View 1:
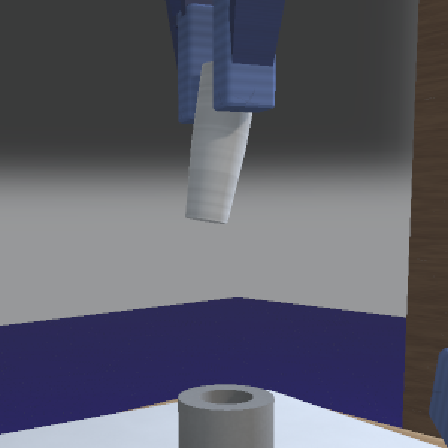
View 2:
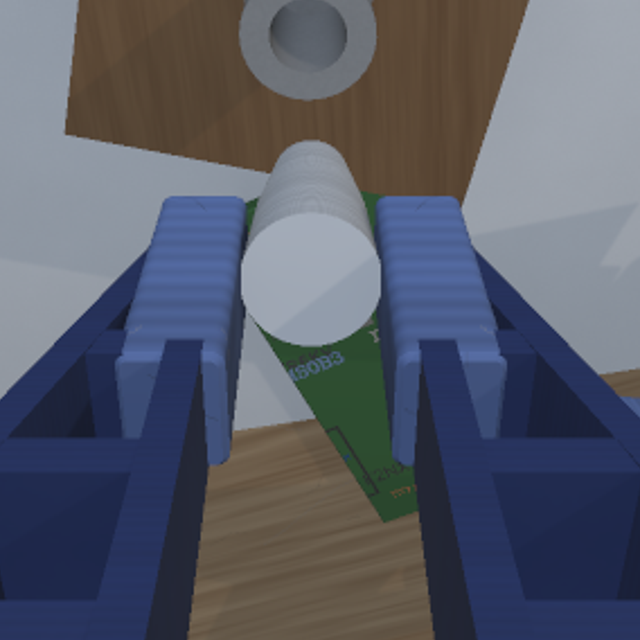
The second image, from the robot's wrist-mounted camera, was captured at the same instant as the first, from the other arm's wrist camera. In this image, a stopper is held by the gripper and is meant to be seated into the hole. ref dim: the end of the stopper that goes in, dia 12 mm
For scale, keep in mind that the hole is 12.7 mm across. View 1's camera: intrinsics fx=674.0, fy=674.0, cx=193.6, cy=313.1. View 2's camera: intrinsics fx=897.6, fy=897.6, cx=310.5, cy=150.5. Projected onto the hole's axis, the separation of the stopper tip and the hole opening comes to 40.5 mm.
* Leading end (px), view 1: (206, 220)
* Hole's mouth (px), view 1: (226, 396)
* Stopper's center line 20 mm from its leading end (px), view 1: (221, 128)
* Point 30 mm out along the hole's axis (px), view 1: (225, 267)
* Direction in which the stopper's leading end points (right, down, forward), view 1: [-0.16, 0.98, 0.08]
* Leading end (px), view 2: (310, 177)
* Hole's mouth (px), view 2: (308, 36)
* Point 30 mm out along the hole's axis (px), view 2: (307, 107)
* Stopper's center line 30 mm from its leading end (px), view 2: (310, 270)
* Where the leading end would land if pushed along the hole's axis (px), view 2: (310, 64)
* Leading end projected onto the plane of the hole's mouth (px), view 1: (207, 399)
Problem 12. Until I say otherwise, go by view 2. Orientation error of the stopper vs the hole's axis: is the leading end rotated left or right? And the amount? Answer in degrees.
0°
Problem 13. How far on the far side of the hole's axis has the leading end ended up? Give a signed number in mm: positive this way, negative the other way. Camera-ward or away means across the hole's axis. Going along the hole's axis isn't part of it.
5.0
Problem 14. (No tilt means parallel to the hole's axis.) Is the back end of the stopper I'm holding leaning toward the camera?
Yes.
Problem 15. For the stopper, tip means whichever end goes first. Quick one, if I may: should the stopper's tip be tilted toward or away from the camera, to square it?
Toward
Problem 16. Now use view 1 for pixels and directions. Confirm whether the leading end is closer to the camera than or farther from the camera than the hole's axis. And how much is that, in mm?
Closer, 2.4 mm
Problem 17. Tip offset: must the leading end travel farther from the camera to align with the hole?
Yes
